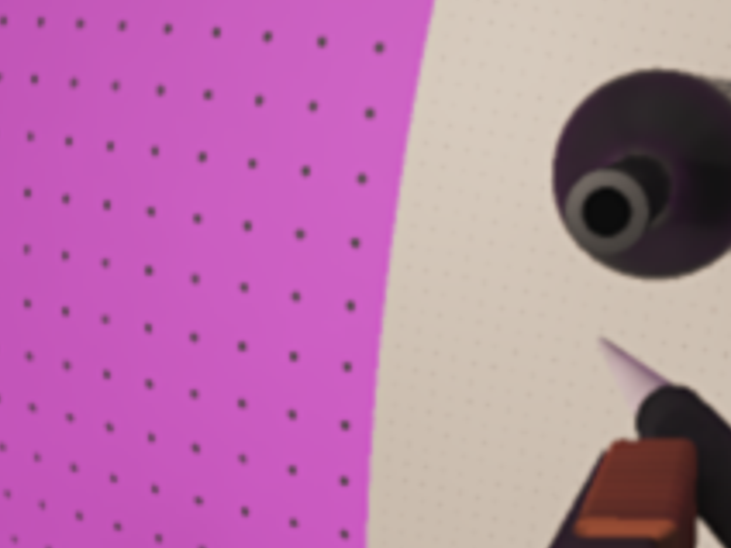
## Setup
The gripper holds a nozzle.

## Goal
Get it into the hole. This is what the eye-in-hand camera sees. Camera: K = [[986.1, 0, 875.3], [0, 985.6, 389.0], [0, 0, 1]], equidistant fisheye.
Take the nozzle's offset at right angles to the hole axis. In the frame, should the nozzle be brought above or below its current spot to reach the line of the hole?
Above

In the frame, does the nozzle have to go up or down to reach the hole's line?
It has to go up in the frame.

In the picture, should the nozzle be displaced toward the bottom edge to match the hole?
No

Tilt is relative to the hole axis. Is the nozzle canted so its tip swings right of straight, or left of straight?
Left

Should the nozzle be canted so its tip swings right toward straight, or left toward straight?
Right
